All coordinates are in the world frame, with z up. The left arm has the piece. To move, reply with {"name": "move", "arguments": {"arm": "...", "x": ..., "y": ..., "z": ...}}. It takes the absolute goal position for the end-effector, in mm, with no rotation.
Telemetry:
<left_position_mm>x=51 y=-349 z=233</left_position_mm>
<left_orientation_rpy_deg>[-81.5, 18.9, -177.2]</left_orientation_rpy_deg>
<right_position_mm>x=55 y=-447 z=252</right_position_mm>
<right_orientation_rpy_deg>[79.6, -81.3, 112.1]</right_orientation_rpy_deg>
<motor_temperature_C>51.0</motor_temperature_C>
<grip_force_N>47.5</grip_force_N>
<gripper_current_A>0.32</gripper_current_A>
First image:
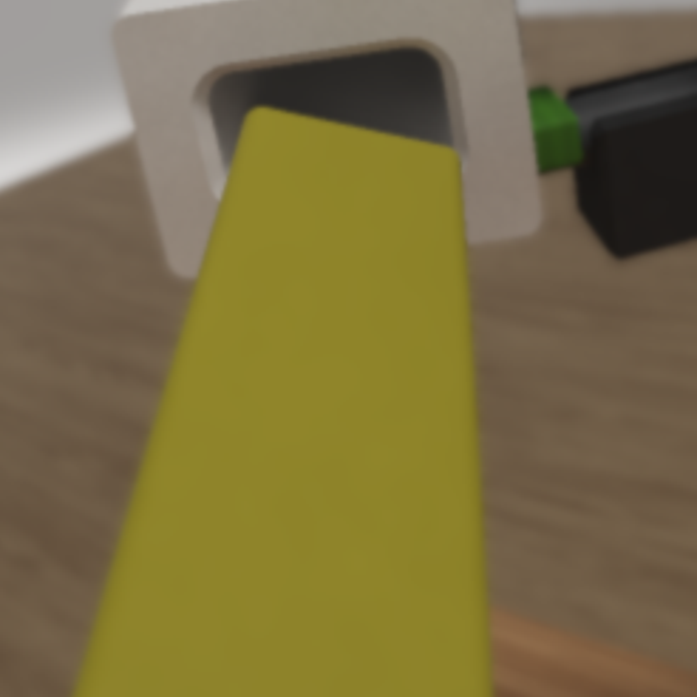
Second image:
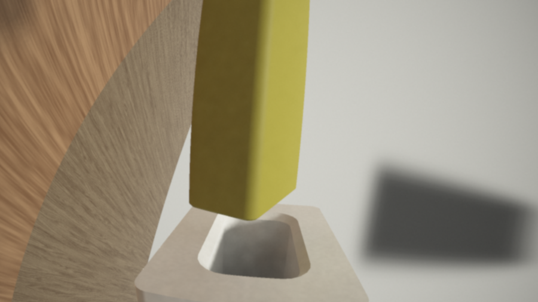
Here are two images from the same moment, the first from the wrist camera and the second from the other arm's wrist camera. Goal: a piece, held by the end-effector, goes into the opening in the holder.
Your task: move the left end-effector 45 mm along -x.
{"name": "move", "arguments": {"arm": "left", "x": 6, "y": -349, "z": 233}}
